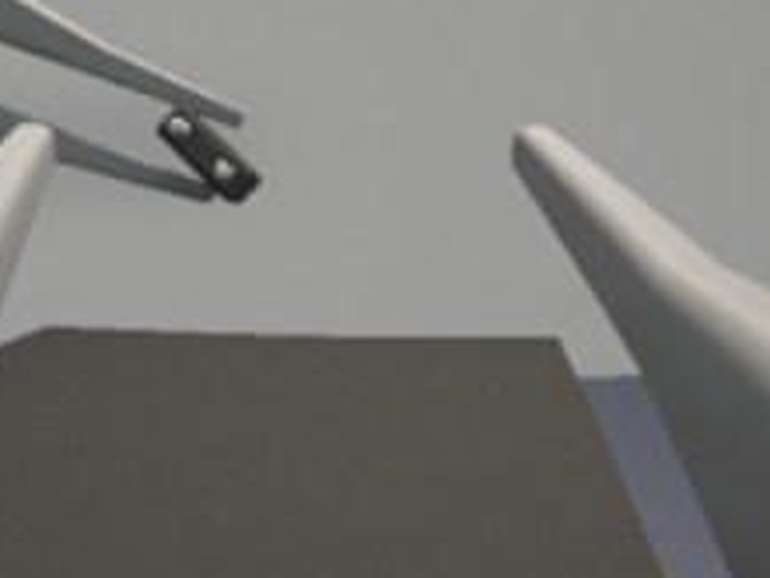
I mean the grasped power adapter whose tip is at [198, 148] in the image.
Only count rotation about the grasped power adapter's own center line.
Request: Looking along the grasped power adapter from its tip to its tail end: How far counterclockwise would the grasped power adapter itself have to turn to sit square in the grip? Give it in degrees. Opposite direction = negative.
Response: 23

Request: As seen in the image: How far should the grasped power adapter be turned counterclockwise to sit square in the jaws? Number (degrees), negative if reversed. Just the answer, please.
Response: 23

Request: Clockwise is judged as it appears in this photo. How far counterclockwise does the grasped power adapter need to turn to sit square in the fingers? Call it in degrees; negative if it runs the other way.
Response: 23

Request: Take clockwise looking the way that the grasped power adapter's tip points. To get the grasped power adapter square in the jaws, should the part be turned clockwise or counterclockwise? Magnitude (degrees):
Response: Clockwise, 23°
